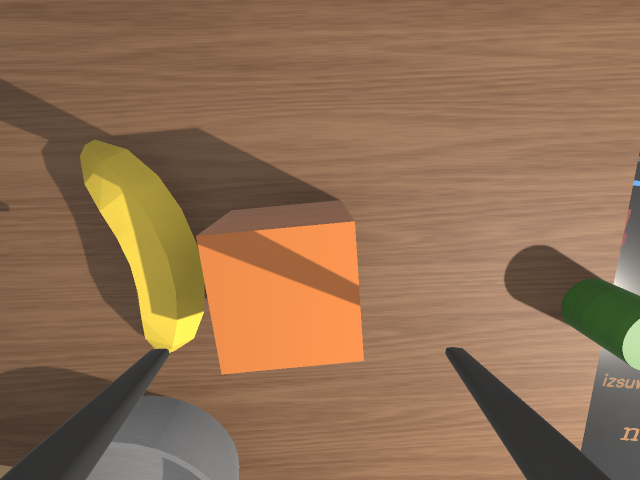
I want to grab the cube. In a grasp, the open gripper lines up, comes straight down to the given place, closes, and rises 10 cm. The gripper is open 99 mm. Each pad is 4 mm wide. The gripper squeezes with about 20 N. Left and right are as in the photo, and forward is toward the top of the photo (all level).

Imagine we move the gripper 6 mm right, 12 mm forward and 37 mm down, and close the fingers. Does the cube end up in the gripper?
Yes.

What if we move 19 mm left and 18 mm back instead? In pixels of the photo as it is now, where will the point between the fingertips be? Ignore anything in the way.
[258, 395]

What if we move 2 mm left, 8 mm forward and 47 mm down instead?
[304, 282]

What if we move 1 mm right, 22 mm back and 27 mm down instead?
[312, 361]

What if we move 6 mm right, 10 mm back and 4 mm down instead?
[326, 368]

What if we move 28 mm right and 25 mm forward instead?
[391, 284]

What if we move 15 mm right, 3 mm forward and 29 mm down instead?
[342, 306]
